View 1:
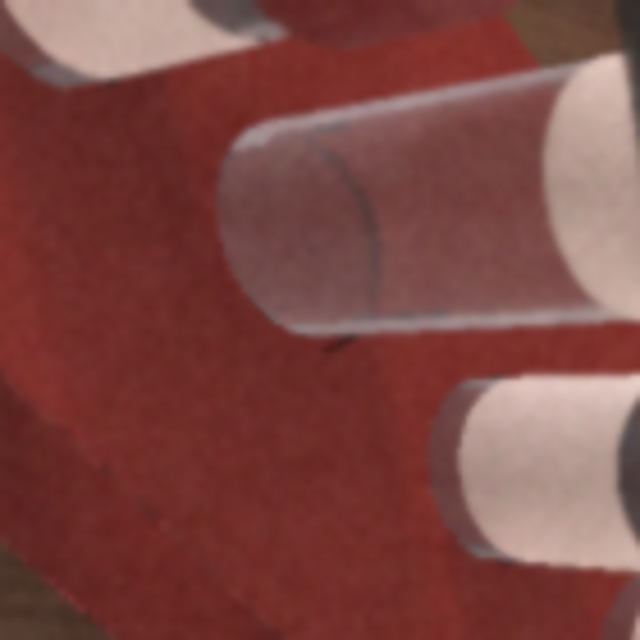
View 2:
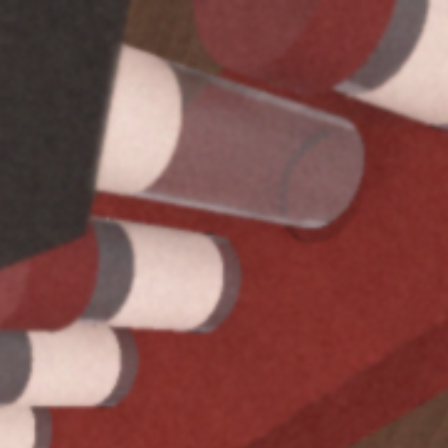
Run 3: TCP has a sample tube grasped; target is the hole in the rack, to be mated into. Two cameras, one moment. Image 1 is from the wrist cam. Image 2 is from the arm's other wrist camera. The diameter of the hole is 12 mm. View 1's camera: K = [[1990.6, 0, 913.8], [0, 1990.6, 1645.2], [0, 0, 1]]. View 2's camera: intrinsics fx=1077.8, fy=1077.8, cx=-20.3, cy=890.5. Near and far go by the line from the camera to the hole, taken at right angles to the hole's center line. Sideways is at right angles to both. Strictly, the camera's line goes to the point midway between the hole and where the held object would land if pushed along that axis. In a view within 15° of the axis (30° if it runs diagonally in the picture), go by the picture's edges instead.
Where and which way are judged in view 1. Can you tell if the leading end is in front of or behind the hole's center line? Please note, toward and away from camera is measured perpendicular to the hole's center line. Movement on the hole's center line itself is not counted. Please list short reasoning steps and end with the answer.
View 1: leading end at (292, 231), hole at (301, 244)
View 2: leading end at (323, 174), hole at (321, 187)
Let g be the gap along the axis, d the offset away from view 1's camera, and s the offset downward in view 1
s ≈ -0.7 mm
In view 1 it looks -0.4 mm out along the axis: 0.49 g + 0.87 d = -0.4
In view 2 it looks 0.2 mm out along the axis: 0.52 g - 0.1 d + 0.85 s = 0.2
Solving: g = 1.3 mm, d = -1.2 mm
Answer: in front
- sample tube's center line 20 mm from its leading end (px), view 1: (460, 211)
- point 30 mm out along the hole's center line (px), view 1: (564, 216)
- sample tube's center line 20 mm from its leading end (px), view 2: (230, 150)
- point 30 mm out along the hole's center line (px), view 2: (175, 152)
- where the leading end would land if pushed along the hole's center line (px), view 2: (329, 175)
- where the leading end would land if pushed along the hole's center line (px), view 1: (282, 232)
